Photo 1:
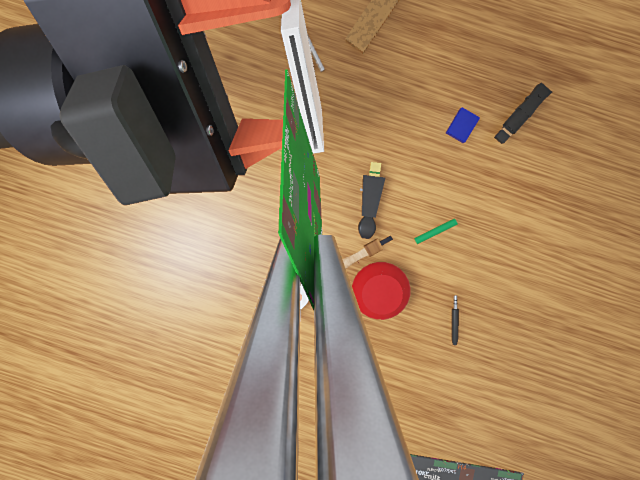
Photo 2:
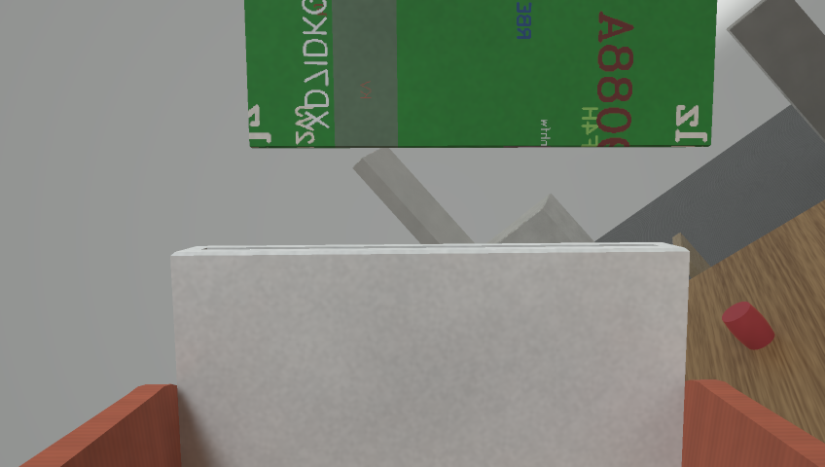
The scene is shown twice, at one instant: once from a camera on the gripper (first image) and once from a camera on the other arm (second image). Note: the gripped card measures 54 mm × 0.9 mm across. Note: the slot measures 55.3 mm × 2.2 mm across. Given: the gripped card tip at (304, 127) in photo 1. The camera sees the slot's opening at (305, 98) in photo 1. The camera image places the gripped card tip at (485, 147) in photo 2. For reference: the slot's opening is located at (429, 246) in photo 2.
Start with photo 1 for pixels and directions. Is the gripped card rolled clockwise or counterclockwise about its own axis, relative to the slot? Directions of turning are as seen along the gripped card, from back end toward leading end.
Counterclockwise
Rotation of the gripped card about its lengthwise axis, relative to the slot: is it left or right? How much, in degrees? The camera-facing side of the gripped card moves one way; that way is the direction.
Left, 3°
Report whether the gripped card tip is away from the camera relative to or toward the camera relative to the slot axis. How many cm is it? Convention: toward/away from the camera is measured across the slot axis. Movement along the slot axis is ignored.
Away, 0.68 cm
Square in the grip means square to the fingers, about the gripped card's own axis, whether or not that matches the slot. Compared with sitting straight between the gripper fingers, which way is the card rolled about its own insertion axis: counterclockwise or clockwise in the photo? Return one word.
counterclockwise
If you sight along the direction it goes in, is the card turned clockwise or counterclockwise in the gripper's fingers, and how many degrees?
Counterclockwise, 15 degrees
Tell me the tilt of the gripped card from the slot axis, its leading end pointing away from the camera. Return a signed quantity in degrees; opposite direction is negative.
0
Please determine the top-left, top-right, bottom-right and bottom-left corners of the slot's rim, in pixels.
(288, 36), (294, 35), (318, 148), (314, 149)
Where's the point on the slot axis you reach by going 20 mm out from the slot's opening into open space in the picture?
(305, 124)
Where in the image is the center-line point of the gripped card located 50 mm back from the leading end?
(305, 208)
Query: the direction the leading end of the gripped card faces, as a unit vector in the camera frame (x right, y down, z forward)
[-0.03, -0.75, 0.66]
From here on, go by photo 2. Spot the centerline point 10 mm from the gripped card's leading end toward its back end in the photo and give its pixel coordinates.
(485, 59)
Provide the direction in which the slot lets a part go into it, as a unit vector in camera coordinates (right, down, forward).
[0.01, 1.00, 0.10]
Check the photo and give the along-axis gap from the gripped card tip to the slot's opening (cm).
1.18 cm
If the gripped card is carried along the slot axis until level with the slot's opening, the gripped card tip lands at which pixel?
(485, 248)
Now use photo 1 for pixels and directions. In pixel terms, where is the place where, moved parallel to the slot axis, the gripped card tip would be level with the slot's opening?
(304, 112)
